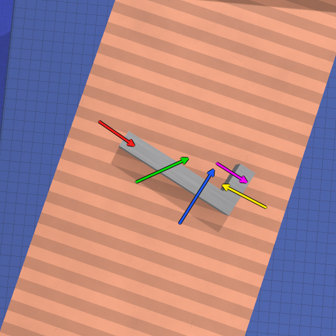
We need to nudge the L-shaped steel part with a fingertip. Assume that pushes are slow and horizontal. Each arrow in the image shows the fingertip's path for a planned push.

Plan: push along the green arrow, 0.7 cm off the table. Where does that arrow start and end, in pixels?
From (136, 181) to (187, 158)

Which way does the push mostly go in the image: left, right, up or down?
right

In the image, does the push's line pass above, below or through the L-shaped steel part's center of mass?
Above it

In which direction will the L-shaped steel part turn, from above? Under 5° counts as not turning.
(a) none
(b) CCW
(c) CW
c
